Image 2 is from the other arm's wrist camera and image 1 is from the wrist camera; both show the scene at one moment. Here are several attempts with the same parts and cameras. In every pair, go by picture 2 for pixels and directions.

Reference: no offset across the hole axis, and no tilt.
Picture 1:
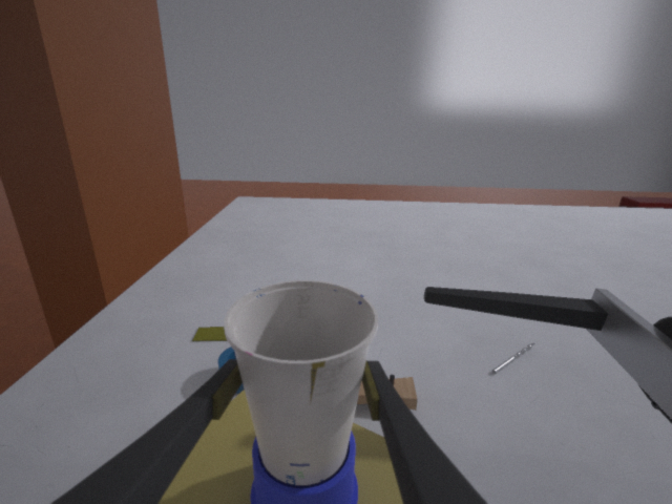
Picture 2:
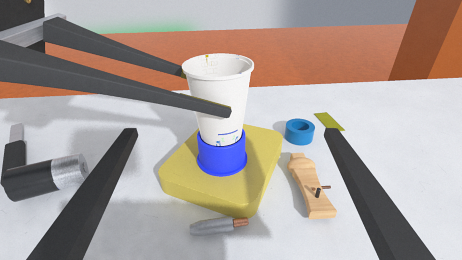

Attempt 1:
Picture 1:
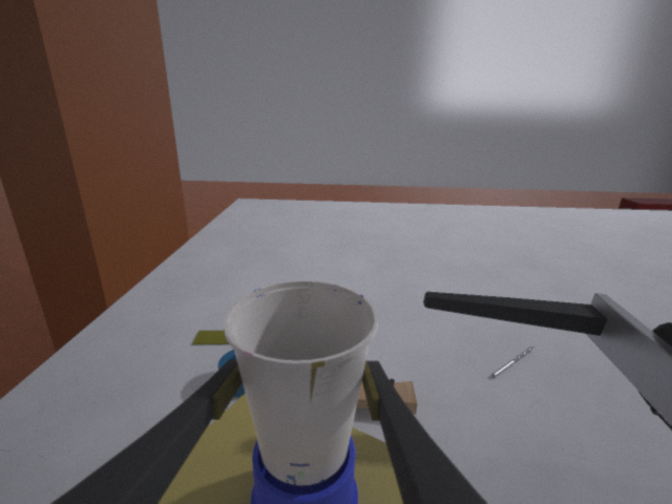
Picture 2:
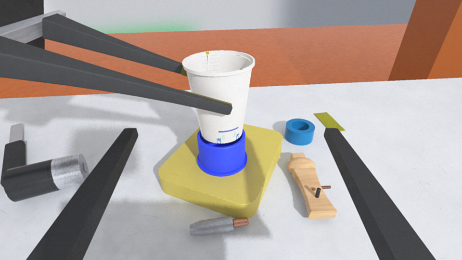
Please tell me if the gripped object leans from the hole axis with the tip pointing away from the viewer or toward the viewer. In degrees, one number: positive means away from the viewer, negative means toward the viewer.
0
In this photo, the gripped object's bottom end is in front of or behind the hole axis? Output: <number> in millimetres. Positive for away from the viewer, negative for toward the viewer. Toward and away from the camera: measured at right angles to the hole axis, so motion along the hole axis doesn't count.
0
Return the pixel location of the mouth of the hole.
(221, 133)
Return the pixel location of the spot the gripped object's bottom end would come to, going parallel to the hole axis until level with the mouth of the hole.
(221, 133)

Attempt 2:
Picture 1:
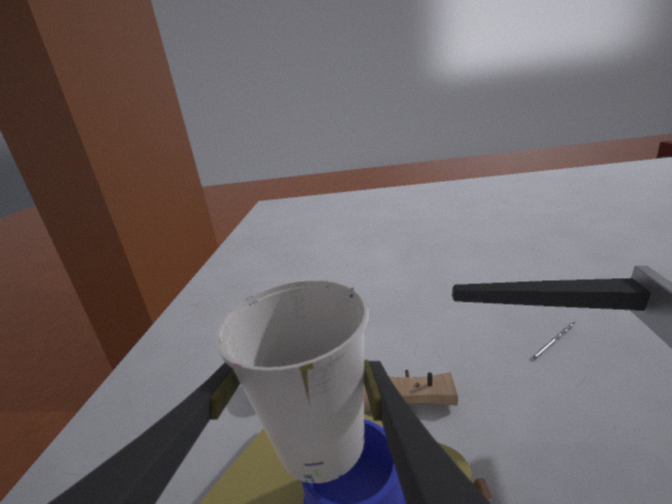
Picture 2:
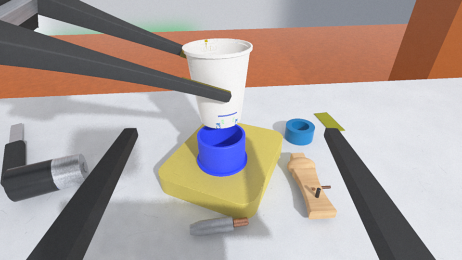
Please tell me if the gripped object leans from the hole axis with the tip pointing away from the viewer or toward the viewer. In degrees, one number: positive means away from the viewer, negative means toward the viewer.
-2
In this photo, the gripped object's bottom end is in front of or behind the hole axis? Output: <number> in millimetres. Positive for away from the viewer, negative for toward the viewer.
9
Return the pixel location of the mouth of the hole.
(221, 133)
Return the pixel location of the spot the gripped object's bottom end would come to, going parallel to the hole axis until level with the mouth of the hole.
(221, 127)

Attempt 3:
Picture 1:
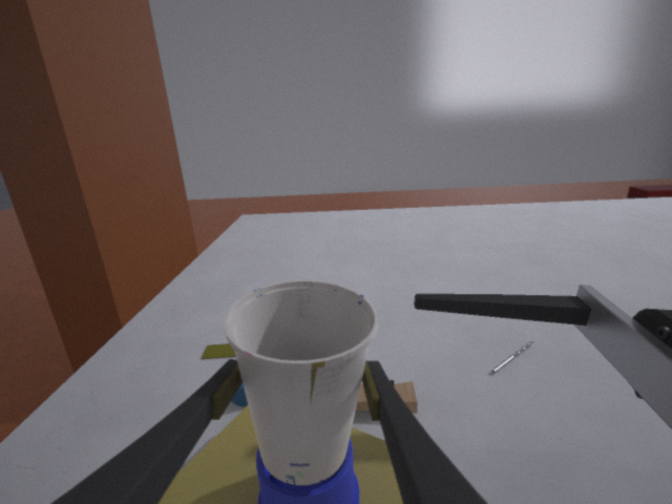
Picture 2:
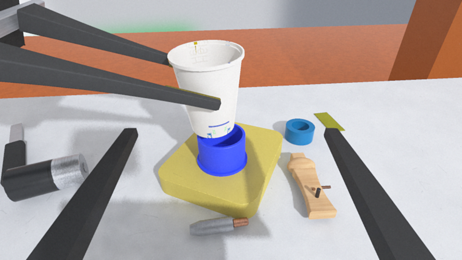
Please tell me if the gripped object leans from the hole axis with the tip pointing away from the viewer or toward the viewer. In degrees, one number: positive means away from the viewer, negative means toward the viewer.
4
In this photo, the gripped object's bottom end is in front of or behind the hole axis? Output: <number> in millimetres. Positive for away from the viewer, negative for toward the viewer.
-1
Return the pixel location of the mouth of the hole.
(221, 133)
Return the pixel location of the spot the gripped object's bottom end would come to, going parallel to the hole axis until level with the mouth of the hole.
(213, 135)

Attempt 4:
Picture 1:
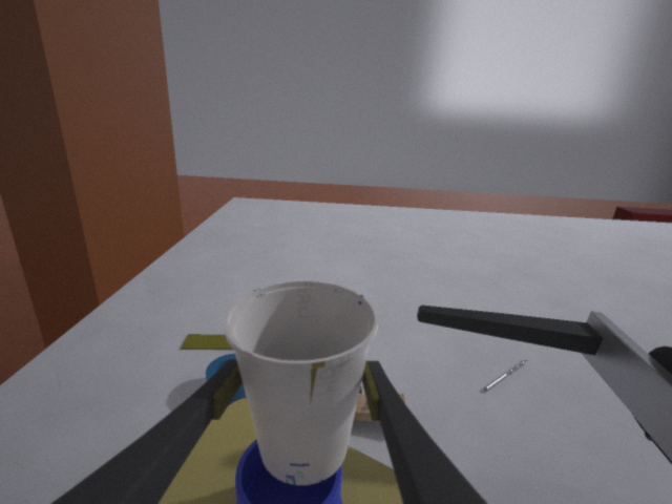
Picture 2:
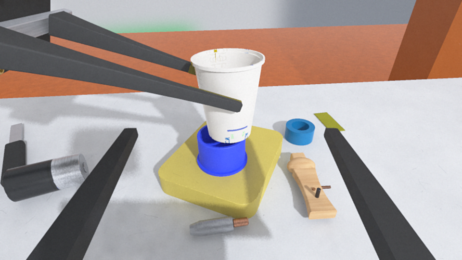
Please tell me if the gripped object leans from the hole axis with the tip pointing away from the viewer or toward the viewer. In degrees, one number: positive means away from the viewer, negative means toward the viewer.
-2
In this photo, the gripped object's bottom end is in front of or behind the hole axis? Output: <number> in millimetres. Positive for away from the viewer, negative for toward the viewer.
-4
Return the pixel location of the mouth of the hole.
(221, 133)
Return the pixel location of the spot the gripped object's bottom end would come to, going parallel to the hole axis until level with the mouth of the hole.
(229, 136)
